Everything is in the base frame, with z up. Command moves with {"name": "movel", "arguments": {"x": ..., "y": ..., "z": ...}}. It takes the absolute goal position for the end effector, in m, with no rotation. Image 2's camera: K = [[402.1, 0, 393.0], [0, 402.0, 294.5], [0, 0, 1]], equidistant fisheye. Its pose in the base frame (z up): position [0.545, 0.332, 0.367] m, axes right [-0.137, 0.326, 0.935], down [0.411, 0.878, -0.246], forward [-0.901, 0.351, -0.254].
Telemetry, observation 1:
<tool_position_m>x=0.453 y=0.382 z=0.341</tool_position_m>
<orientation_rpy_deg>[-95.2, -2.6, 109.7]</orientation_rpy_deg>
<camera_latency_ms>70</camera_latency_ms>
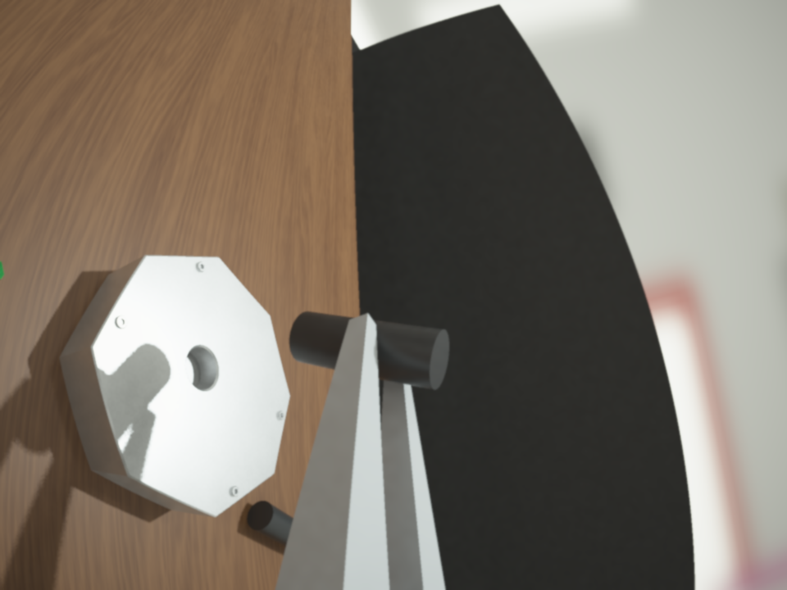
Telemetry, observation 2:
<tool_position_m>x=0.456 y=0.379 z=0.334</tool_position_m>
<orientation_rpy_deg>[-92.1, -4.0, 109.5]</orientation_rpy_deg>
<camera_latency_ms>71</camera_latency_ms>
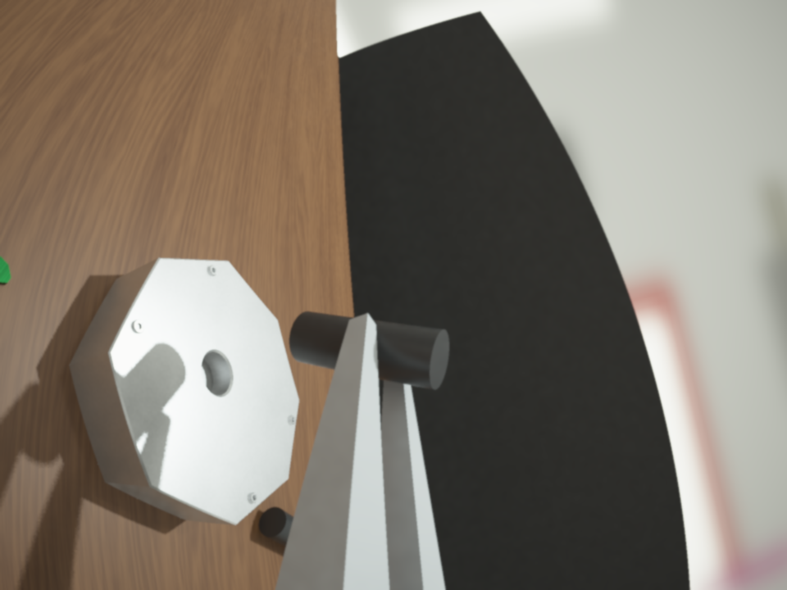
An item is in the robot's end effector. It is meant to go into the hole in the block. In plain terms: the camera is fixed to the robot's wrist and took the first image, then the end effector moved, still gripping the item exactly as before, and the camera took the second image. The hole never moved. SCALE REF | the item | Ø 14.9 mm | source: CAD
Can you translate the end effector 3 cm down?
{"name": "movel", "arguments": {"x": 0.456, "y": 0.379, "z": 0.304}}
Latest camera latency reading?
71 ms
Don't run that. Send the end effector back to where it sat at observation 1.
{"name": "movel", "arguments": {"x": 0.453, "y": 0.382, "z": 0.341}}
